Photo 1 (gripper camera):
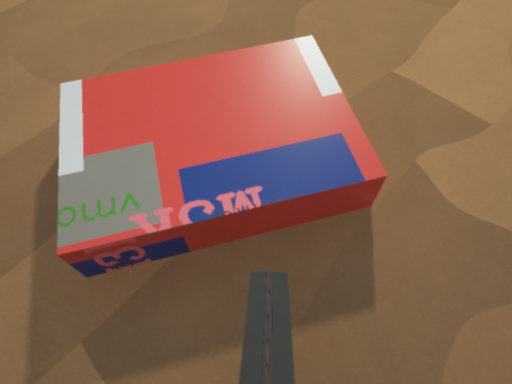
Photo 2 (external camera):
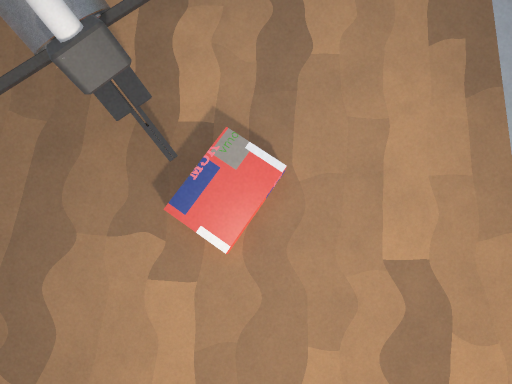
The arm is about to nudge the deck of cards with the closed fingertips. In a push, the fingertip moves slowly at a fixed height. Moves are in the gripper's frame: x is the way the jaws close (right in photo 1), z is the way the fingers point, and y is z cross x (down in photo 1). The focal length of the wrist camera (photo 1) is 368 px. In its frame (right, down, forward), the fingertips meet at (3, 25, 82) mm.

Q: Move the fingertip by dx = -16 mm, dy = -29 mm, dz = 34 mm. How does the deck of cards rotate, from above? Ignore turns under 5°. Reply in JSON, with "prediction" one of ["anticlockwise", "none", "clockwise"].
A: {"prediction": "none"}

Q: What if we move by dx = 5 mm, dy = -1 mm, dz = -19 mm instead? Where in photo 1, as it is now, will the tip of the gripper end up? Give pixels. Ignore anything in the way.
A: (294, 367)

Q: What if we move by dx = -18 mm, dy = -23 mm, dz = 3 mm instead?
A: (184, 204)
